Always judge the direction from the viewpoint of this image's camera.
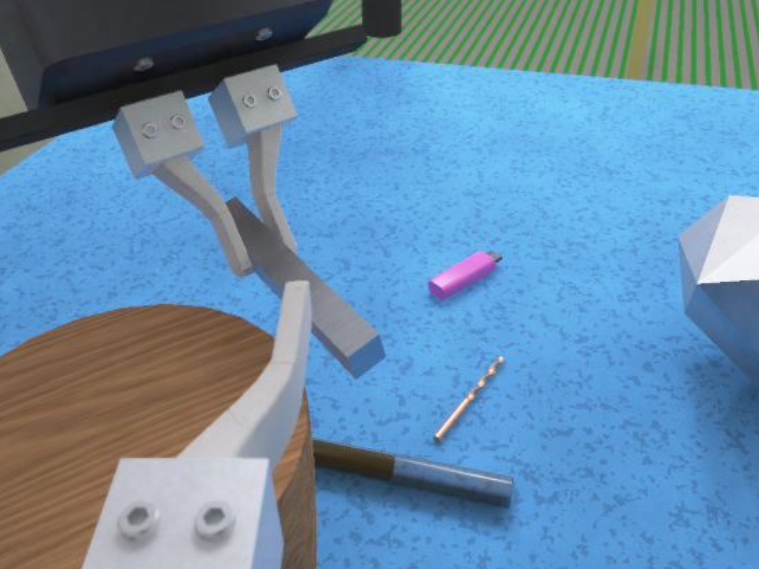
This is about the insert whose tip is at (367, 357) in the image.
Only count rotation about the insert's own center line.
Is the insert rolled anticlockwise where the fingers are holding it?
Yes
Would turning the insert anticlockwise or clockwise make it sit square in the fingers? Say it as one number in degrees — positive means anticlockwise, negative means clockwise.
-14.1
